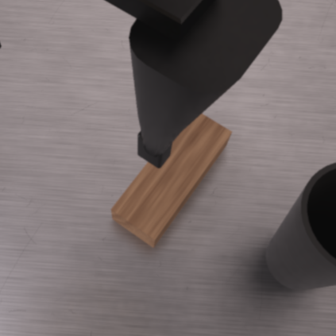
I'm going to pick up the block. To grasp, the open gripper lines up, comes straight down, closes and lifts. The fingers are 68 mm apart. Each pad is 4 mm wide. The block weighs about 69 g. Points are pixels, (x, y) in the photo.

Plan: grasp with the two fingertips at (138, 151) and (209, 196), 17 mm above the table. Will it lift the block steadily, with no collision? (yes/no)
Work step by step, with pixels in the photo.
Way in: clear.
The fingers overlap it by 8 mm from their tips.
Width at the pads: 40 mm
Once gripped, the pads press on it head-on.
Weight: about 69 g
Center of mass: (172, 175), 0 mm horizontally from the middle of where it's gripped
The pads can hold that.
Answer: yes
